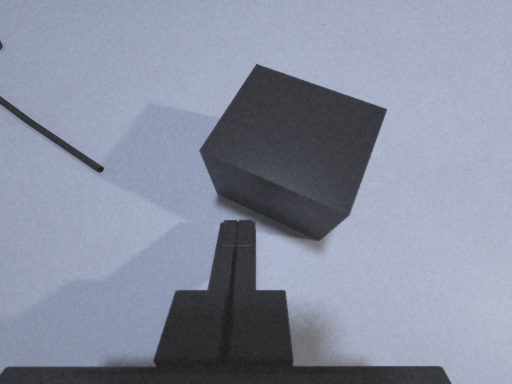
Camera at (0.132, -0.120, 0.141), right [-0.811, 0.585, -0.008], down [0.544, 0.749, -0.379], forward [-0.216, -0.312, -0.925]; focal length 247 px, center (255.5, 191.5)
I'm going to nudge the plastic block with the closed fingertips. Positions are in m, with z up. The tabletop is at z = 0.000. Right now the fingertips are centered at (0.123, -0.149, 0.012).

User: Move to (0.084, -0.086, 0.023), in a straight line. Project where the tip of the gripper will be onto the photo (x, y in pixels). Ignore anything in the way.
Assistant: (391, 292)

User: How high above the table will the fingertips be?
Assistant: 0.023 m

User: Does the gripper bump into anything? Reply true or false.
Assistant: false

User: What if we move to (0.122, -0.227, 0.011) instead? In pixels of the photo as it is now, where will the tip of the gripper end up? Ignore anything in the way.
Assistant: (170, 134)

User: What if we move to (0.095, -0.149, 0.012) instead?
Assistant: (280, 204)

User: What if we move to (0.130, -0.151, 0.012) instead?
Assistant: (226, 237)

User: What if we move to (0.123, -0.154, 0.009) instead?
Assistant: (233, 227)

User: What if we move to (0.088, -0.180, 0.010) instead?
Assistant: (258, 159)
